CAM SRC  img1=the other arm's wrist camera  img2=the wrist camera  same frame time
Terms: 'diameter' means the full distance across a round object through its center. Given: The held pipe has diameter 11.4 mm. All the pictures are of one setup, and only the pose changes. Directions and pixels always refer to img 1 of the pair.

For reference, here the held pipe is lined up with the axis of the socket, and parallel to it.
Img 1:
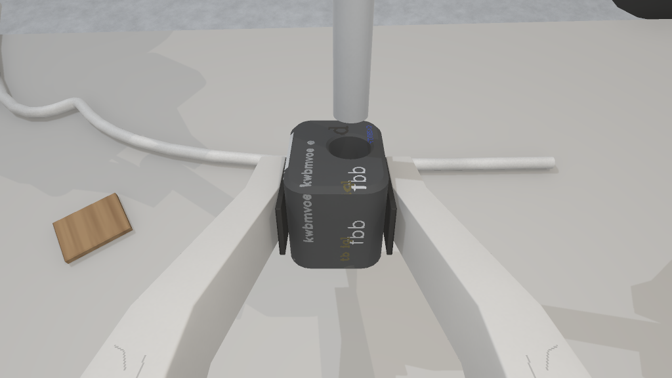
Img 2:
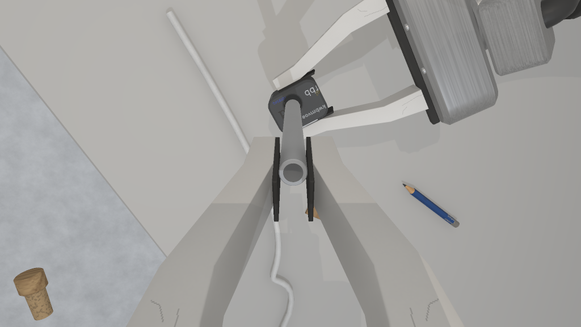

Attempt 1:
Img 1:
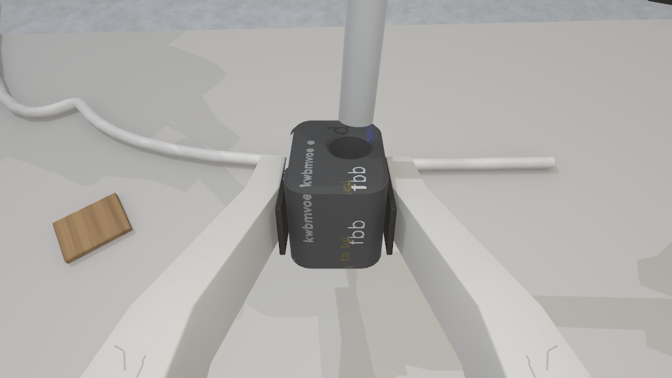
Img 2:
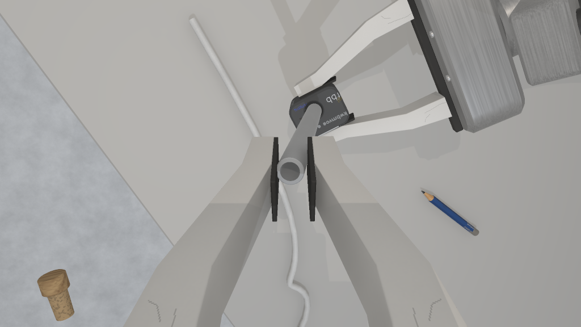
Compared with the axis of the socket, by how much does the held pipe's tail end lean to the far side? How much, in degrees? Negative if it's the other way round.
5
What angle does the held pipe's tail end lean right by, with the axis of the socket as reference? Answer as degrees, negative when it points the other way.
3
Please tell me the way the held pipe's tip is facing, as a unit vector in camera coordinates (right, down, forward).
[-0.06, 0.82, 0.56]
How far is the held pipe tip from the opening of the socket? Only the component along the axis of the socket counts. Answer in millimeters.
10.7 mm
